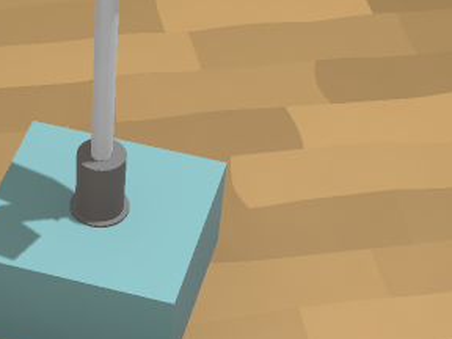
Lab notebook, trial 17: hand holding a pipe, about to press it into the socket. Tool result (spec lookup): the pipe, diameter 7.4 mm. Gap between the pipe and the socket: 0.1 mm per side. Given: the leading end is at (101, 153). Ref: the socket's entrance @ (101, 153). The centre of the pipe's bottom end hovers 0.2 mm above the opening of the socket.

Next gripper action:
It's lined up and straight, so slide it straight in.

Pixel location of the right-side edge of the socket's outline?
(112, 154)

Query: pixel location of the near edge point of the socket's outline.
(101, 161)

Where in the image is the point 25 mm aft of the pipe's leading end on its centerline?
(103, 96)

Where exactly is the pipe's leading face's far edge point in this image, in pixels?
(101, 146)

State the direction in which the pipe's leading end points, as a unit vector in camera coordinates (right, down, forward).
[-0.01, 0.68, 0.73]

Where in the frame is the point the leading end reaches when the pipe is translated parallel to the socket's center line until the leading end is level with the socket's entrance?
(101, 154)
